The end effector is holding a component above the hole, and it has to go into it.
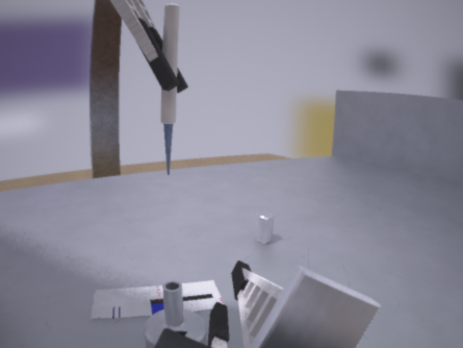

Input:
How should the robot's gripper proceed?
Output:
It's lined up and straight, so guide it straight in.
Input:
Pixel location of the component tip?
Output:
x=168, y=175
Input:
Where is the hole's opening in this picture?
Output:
x=172, y=286
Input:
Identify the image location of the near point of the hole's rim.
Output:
x=172, y=290
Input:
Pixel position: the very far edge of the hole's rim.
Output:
x=172, y=282
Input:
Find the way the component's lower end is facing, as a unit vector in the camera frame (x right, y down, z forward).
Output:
[-0.03, 0.96, 0.28]
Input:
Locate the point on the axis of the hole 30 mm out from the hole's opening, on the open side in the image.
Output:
x=170, y=244
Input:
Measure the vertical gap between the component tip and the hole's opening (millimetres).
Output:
72 mm
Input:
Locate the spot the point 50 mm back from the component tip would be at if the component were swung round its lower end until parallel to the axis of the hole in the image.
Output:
x=168, y=84
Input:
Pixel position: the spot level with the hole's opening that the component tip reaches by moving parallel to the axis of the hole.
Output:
x=172, y=286
